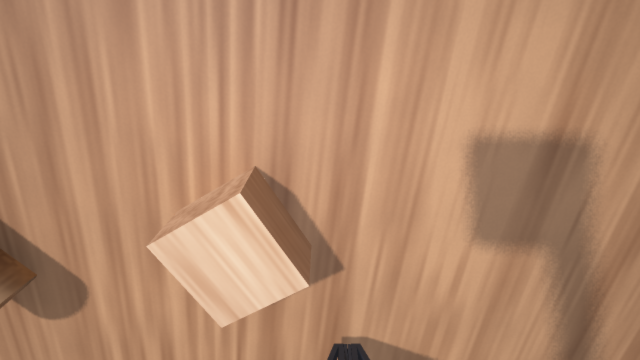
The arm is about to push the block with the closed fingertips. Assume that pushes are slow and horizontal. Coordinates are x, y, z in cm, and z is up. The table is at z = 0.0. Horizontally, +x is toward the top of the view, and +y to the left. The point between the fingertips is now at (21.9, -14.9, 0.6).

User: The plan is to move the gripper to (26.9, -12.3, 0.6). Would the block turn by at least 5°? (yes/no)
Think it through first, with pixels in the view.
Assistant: The push goes from (346, 348) to (276, 240).
In the view, it goes mostly up.
The center of mass is at (238, 245). Projected to the push's height, it's at (242, 237).
The push's line passes right of the center of mass.
Pushing up, right of the center of mass, turns it counterclockwise.
Answer: yes
